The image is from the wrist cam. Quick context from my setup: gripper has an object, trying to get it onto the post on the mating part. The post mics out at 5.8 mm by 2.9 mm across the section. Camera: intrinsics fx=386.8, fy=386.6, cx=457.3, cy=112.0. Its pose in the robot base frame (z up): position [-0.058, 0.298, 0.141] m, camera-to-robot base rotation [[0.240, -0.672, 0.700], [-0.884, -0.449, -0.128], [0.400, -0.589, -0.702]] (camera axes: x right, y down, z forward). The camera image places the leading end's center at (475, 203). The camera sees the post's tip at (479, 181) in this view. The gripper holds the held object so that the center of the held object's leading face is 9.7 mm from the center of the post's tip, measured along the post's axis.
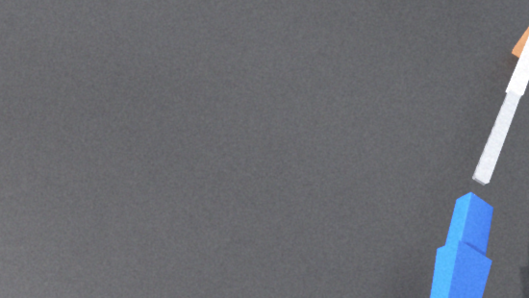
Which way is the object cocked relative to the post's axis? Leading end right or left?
left
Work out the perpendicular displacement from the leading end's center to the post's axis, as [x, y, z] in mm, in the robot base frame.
[0.1, 1.0, -0.8]
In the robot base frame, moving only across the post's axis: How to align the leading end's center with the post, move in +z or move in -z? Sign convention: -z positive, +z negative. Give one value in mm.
+0.8
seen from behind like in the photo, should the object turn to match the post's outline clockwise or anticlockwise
anticlockwise
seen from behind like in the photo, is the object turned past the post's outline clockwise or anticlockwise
clockwise
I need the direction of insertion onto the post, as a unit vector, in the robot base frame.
[0.99, -0.11, 0.00]
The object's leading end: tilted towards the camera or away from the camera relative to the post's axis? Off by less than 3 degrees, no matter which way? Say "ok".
ok
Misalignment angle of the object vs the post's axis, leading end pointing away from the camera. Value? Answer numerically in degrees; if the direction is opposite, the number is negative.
-0.2
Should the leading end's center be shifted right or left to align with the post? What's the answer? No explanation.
left
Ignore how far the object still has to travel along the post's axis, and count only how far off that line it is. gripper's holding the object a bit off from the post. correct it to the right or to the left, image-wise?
to the left
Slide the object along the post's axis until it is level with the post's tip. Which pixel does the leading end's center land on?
(483, 182)
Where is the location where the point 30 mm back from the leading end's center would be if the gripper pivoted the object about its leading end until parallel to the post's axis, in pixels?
(444, 284)
